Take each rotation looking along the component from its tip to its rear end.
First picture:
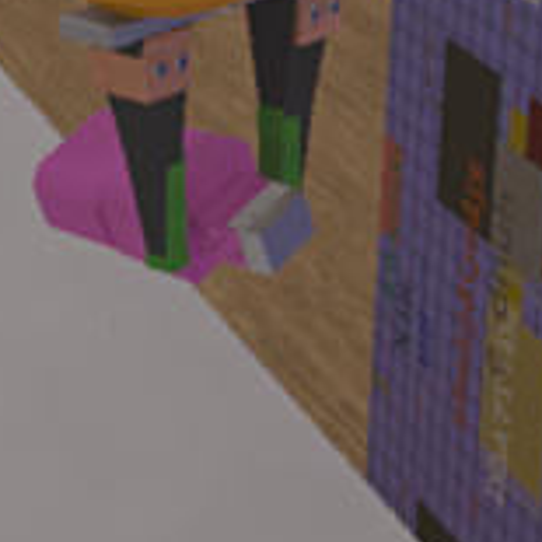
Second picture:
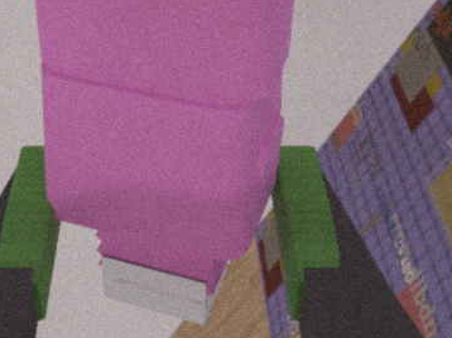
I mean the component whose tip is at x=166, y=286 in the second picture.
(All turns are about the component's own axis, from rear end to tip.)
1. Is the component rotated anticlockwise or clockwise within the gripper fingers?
anticlockwise
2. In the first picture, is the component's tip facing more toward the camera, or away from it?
toward
